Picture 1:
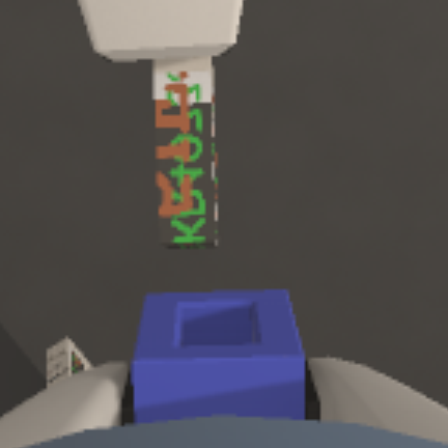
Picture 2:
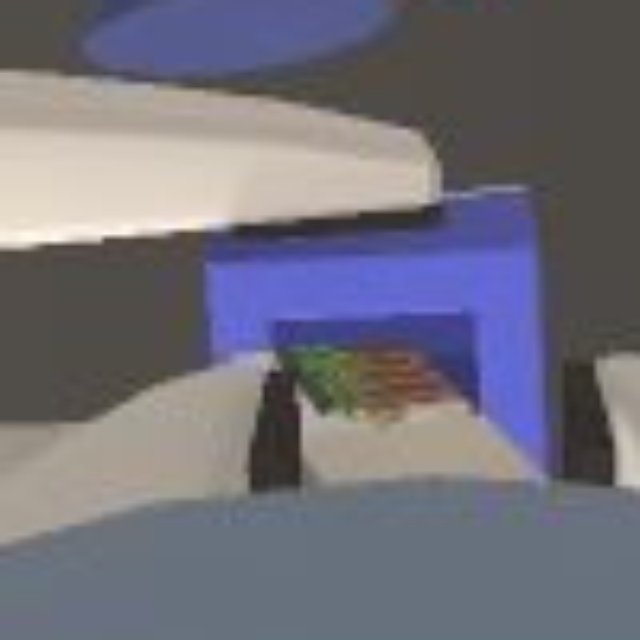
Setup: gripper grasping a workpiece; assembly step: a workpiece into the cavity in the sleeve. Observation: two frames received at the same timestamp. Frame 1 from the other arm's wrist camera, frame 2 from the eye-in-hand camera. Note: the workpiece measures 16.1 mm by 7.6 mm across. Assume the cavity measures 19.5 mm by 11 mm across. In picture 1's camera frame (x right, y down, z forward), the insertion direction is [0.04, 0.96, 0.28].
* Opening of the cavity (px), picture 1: [216, 321]
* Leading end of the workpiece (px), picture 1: [191, 246]
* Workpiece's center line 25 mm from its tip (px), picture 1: [184, 71]
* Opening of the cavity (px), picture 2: [378, 372]
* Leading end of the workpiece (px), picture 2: [317, 385]
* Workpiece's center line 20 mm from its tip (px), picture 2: [376, 457]
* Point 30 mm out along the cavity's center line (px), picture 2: [373, 486]
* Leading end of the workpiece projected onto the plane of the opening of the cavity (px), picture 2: [323, 342]
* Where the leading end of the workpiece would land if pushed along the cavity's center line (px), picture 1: [194, 333]
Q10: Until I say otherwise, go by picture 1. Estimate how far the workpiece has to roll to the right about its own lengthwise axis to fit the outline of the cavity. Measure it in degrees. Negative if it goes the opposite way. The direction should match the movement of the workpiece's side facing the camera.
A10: 1
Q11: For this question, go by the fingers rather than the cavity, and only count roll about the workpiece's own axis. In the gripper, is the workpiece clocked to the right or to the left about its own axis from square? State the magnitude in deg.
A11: 0°
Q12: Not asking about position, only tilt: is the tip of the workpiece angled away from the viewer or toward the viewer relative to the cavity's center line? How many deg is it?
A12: Toward, 16°
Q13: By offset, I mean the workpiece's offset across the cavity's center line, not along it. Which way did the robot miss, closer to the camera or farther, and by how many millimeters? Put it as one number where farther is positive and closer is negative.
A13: -5.1 mm
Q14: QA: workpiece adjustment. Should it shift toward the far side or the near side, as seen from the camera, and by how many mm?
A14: Far side, 5.1 mm
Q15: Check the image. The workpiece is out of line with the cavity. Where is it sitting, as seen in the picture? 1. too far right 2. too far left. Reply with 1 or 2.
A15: 2
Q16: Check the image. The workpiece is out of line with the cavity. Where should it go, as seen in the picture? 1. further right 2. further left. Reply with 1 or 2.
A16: 1
